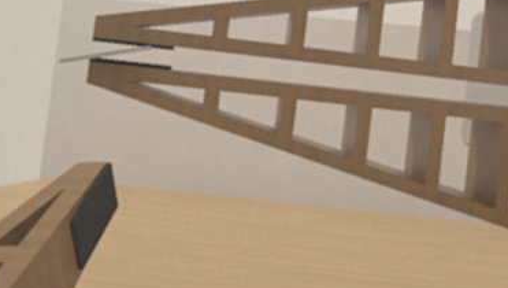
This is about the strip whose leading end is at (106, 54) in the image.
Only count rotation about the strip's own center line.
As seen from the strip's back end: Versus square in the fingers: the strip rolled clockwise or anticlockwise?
Clockwise
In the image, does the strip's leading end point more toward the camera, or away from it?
Toward
